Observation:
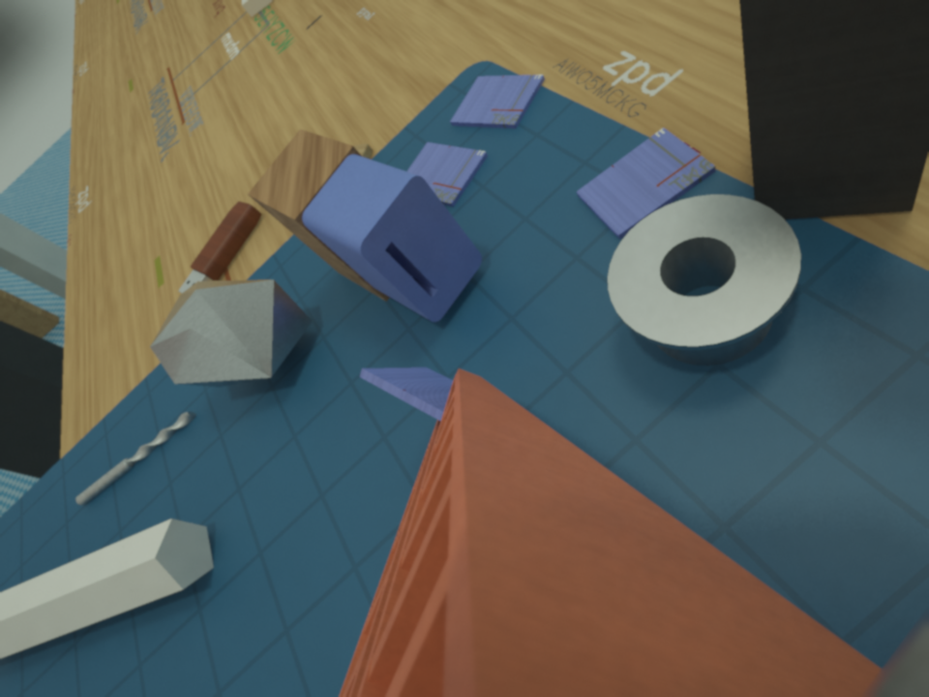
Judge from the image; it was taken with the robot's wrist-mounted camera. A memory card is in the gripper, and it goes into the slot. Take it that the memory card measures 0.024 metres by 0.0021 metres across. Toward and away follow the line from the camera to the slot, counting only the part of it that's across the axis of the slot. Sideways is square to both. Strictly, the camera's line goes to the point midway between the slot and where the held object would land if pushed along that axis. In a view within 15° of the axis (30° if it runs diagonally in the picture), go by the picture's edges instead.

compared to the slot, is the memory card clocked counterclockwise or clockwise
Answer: counterclockwise
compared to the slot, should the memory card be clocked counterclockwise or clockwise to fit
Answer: clockwise
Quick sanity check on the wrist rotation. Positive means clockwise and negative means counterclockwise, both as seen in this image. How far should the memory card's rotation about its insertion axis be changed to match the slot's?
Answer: 24.3°
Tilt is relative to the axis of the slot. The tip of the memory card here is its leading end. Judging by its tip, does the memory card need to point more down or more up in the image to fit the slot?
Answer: up
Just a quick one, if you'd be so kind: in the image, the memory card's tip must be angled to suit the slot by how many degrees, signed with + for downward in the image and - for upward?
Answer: -6.1°
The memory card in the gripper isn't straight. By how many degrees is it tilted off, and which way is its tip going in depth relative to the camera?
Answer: 6.3°, tip toward the camera
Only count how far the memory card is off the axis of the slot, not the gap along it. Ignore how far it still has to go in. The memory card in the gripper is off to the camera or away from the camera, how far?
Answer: To the camera, 7 mm.
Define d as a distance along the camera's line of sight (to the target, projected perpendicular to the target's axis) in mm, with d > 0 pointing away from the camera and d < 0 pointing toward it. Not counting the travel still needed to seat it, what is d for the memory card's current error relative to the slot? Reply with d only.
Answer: -7
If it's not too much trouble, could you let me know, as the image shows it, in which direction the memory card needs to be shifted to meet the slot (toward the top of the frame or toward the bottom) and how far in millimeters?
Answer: Toward the top of the frame, 25 mm
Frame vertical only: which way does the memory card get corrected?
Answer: Toward the top
